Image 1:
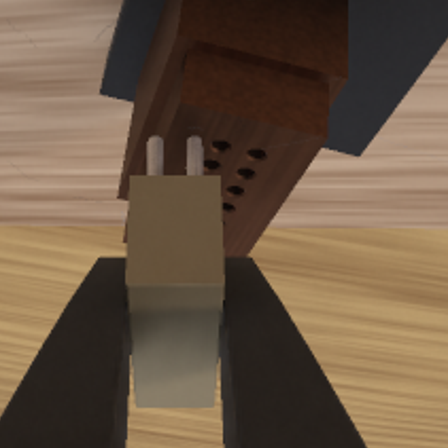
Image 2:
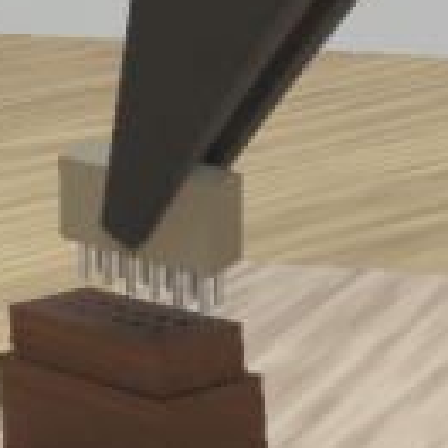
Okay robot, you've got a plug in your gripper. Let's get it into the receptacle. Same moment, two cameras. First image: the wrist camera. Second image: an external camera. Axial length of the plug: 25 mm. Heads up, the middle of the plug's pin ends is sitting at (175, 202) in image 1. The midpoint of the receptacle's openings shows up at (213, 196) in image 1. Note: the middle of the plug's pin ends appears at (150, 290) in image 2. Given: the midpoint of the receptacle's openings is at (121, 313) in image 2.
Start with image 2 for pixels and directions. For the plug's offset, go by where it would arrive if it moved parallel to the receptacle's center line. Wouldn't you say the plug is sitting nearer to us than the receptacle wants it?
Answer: No

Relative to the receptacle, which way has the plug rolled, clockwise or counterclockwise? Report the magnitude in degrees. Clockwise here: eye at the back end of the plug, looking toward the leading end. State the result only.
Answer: 13.8 degrees counterclockwise

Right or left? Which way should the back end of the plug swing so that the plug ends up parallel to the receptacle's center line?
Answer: left

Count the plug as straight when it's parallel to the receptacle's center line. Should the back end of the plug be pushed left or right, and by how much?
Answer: Left, 2.7°

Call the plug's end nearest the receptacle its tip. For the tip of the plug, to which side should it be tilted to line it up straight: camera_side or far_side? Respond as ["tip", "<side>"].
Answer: ["tip", "camera_side"]

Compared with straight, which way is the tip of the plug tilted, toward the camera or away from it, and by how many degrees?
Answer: Away from the camera, 10.1°
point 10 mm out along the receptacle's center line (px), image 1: (207, 256)
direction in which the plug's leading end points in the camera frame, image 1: [0.00, -0.79, 0.62]
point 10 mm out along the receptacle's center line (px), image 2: (117, 259)
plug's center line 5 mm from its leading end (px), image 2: (149, 265)
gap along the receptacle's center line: 3.5 mm
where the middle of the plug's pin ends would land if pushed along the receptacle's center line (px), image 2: (151, 309)
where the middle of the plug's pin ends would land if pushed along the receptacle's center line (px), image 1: (177, 181)

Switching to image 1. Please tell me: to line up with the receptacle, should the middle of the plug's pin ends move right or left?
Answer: right

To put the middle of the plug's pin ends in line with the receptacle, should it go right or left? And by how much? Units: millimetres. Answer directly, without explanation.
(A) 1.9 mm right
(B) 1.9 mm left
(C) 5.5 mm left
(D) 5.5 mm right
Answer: D
